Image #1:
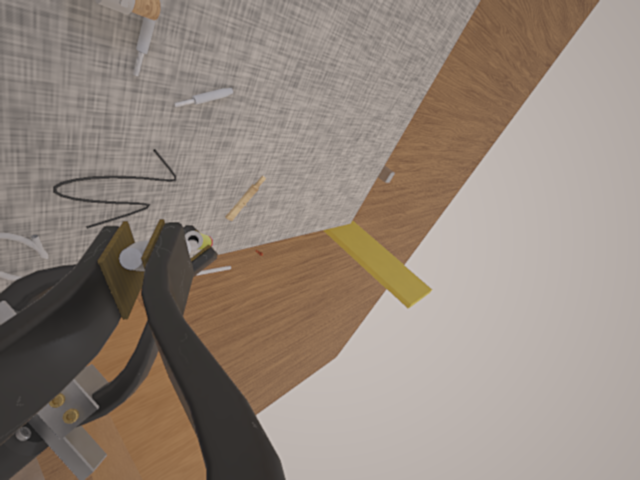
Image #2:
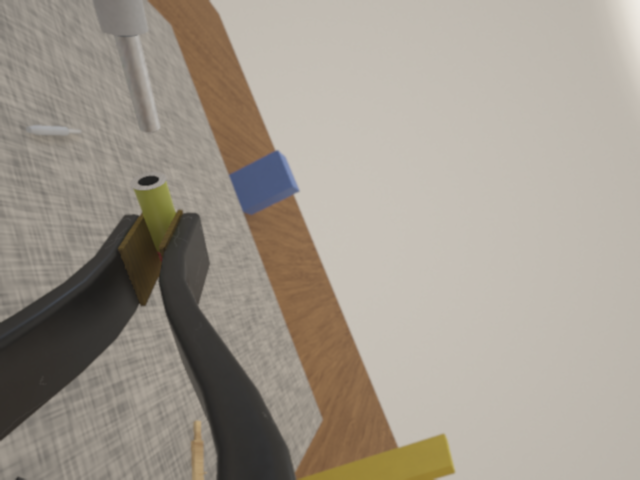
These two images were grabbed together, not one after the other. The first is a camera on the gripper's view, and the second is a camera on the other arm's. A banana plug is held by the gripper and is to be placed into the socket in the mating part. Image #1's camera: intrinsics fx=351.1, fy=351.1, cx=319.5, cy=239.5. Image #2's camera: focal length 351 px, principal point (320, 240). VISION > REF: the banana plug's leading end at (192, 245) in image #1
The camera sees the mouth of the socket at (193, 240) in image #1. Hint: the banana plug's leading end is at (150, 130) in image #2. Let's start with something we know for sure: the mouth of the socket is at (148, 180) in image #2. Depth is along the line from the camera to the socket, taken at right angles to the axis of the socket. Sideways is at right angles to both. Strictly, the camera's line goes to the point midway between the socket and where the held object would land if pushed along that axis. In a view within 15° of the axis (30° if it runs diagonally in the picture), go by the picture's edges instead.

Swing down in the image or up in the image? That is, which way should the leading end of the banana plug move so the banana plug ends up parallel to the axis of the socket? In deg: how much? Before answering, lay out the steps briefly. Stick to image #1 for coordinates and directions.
Leading end at (192, 245)
50 mm back along its center line: (141, 256)
If it were straight, that would be at (139, 239)
The difference has a component of 17.1 px down in the image
At about 4.3 px/mm, that's 17.1 / 4.3 = 4.0 mm
Its back end leans asin(4.0 / 50) = 5° that way, so its leading end points up in the image
So: down, 5°
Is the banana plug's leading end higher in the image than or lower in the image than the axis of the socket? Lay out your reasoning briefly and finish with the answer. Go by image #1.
Leading end at (192, 245), socket at (193, 240)
Gap along the axis ≈ 11.6 mm
Pushed straight in, it lands at (200, 246)
Its miss has a component of 6.1 px down in the image
Scale that way ≈ 2.46 px/mm
Offset = 6.1 / 2.46 = 2.5 mm
So: lower
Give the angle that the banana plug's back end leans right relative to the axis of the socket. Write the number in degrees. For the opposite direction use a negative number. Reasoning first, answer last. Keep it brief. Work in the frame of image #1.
Leading end at (192, 245)
50 mm back along its center line: (141, 256)
If it were straight, that would be at (139, 239)
The difference has a component of 1.8 px right
At about 4.51 px/mm, that's 1.8 / 4.51 = 0.4 mm
Its back end leans asin(0.4 / 50) = 0° that way
So: 0
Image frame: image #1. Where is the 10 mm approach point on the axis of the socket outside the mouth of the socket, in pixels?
(186, 239)
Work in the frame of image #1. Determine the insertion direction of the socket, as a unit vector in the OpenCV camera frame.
[-0.11, 0.05, 0.99]
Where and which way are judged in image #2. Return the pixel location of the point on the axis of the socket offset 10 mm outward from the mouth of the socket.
(134, 138)
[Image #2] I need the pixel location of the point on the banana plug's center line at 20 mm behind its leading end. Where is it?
(121, 16)
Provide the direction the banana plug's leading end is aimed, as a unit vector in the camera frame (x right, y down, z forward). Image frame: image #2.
[-0.09, 0.73, 0.68]
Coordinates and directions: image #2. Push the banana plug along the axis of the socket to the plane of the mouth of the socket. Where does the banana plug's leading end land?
(165, 179)
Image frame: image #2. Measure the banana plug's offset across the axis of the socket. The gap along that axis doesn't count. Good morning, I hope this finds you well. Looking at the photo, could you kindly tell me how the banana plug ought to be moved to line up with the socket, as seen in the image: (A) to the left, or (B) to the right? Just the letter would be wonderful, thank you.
A
